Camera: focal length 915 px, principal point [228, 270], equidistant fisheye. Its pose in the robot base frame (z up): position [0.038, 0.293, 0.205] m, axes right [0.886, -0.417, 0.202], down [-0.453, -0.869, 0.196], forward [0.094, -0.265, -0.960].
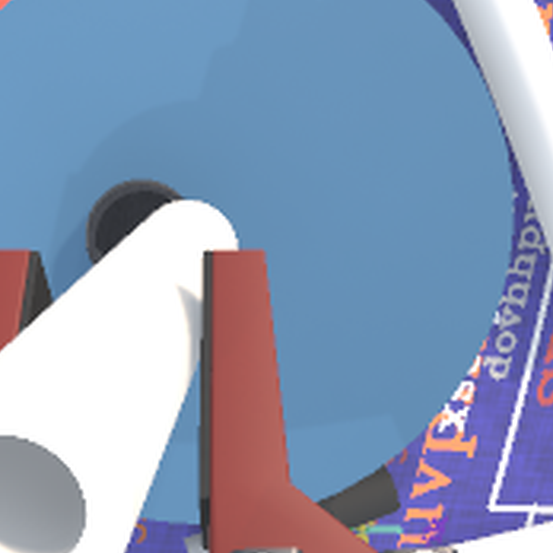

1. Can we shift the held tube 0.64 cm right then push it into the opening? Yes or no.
No. That move goes the wrong way. Swing the held tube's tail end 16.6 degrees right, pivoting on its tip. Move the held tube 0.64 cm left. Then push it straight in.

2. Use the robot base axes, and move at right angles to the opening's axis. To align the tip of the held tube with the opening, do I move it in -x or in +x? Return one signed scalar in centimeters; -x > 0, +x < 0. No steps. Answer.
0.58

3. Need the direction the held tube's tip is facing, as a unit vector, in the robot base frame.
[0.26, -0.11, -0.96]

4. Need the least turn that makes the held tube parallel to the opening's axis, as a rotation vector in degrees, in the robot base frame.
[7, 15, 0]

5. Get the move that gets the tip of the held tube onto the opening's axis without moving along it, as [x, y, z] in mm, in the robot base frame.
[-5.8, 2.8, 0.0]
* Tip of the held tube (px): [187, 250]
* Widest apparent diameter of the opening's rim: 99 px
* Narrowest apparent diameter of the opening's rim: 96 px
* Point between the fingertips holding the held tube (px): [126, 290]
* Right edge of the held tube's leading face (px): [237, 251]
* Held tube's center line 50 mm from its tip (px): [136, 324]
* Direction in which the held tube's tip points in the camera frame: [0.09, -0.21, 0.97]
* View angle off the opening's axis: 11.5 degrees

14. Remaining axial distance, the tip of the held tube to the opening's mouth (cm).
Can't tell exactly from nearly end-on: about 0.00 to 1.50 cm. A look from the side would settle it.
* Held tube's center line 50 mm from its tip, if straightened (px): [249, 319]
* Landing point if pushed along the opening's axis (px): [177, 239]
